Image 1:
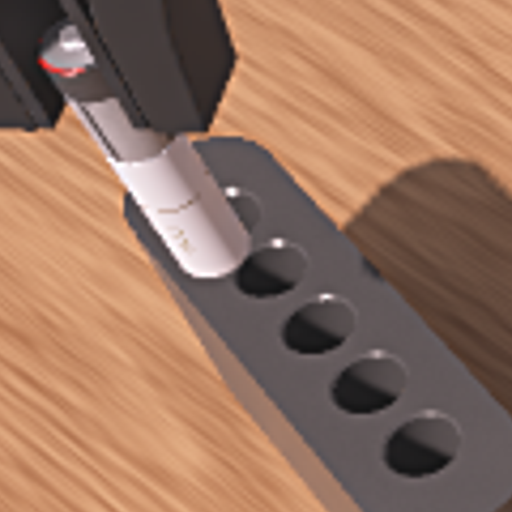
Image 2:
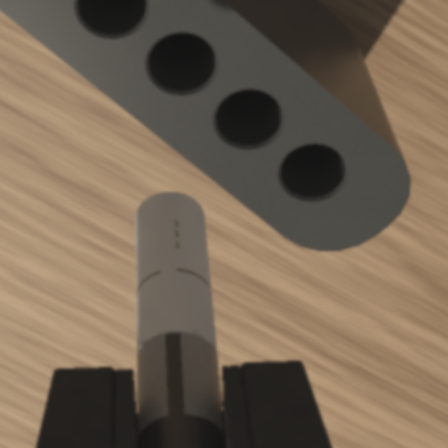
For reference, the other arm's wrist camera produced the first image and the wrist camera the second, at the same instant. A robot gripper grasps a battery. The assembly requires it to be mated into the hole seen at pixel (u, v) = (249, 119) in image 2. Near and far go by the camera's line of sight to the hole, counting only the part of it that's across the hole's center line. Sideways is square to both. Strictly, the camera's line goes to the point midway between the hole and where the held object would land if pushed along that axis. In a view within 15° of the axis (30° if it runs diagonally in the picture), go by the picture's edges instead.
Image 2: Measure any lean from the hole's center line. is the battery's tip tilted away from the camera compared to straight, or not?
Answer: no
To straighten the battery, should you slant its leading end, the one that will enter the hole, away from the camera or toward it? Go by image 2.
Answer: away
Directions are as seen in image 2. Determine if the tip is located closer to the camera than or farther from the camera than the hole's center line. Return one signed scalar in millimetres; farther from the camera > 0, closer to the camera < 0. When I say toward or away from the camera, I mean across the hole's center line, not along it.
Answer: -3.4
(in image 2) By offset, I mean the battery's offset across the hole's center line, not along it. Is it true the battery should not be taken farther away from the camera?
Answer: No
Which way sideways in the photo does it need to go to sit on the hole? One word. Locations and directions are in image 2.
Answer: right
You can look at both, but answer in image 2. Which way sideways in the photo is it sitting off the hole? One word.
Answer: left
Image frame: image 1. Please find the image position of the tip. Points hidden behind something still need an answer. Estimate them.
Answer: (215,250)
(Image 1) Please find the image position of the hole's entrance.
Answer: (369,382)
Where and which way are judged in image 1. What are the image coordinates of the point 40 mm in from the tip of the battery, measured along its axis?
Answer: (91,62)
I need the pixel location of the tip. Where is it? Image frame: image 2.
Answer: (169,216)
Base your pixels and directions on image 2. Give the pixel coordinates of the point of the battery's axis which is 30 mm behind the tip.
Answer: (178,385)
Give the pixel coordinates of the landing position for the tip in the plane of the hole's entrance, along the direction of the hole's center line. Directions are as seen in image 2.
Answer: (164,111)
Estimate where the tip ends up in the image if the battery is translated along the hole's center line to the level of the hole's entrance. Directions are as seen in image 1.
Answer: (283,369)
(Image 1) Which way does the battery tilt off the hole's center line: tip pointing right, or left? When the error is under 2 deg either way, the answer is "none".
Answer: Right
